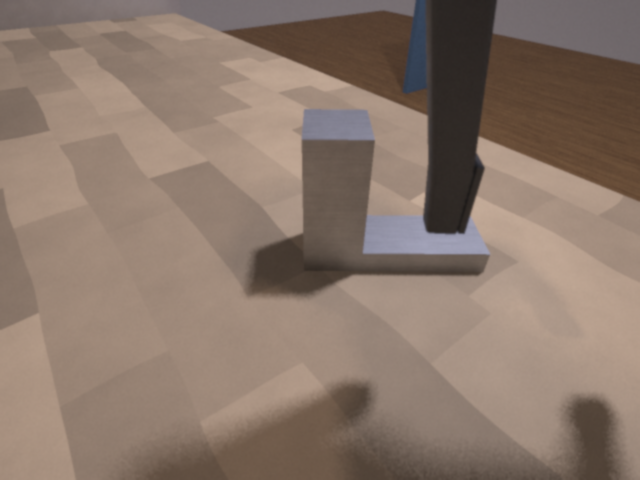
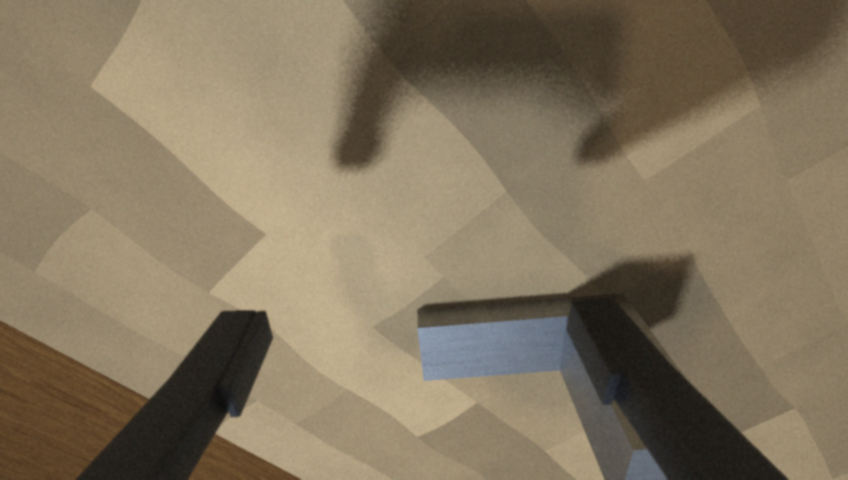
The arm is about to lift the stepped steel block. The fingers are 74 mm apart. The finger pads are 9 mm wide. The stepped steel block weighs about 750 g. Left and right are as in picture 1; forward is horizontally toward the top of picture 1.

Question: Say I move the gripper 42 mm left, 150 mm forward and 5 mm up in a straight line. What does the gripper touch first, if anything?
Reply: The stepped steel block
